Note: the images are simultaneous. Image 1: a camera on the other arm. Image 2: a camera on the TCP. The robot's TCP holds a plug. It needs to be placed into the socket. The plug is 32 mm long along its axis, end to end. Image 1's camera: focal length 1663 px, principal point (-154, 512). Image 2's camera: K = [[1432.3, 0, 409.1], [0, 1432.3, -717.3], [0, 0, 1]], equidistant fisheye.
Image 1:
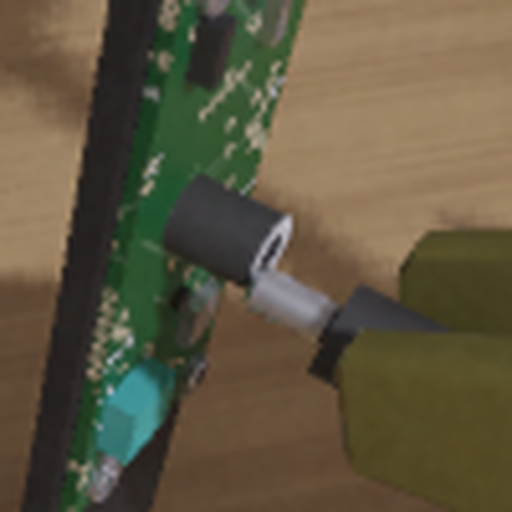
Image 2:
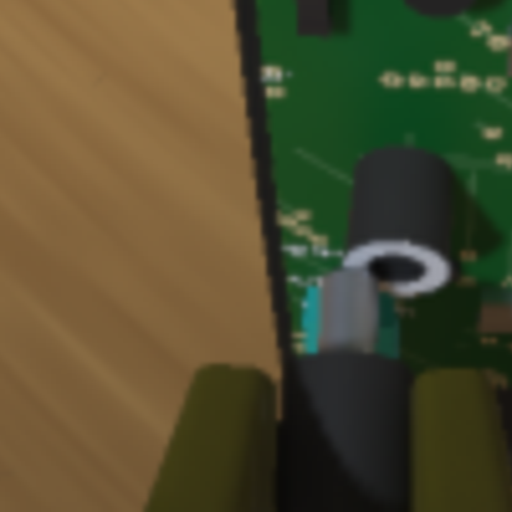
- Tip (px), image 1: (251, 283)
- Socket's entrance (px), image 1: (269, 254)
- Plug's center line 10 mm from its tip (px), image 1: (326, 323)
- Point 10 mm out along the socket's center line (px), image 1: (343, 292)
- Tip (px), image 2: (349, 274)
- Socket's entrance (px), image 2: (396, 269)
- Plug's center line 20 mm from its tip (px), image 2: (344, 458)
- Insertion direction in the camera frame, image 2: [0.06, -0.34, 0.94]
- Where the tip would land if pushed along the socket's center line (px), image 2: (350, 271)
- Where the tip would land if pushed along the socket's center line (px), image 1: (249, 282)
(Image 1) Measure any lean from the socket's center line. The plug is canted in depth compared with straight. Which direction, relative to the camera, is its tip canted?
Toward the camera
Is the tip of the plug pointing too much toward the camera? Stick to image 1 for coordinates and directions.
Yes
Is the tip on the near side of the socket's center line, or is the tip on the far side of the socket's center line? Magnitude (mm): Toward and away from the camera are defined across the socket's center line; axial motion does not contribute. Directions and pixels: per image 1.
Near side, 2.4 mm
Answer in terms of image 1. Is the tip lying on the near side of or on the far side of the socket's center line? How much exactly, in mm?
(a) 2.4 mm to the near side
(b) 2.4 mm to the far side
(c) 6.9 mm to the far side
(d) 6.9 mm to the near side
a
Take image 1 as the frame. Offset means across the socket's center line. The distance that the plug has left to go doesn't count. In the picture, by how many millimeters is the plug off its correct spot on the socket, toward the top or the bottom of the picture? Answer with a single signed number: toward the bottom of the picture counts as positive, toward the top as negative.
+3.9 mm
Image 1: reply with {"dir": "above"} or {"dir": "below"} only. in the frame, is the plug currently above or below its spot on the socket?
{"dir": "below"}
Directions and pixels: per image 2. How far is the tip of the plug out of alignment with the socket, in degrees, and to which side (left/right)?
4 degrees, left
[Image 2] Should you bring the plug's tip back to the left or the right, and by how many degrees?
The right, 4°
